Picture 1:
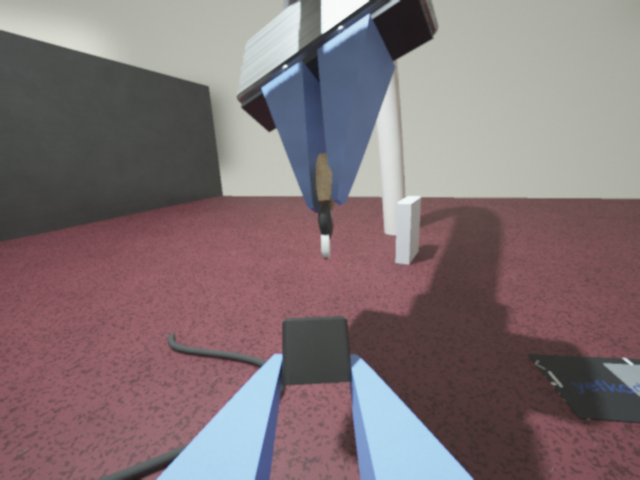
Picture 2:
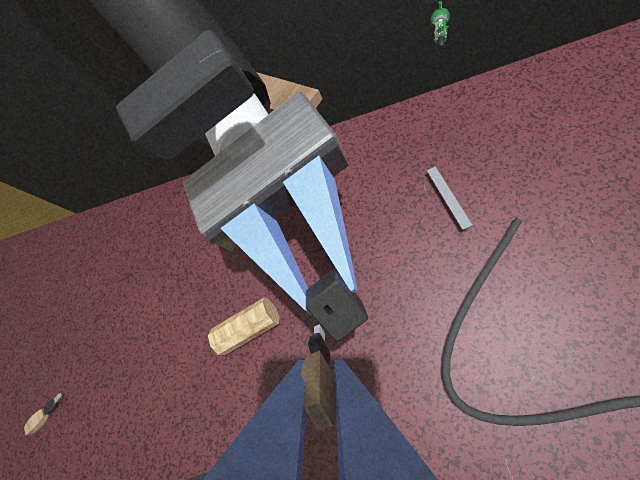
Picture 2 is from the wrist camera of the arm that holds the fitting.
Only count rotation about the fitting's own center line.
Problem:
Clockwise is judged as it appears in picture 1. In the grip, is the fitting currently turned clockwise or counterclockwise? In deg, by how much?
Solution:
clockwise, 26.4°

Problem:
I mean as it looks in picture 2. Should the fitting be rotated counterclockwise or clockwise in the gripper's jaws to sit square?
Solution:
clockwise
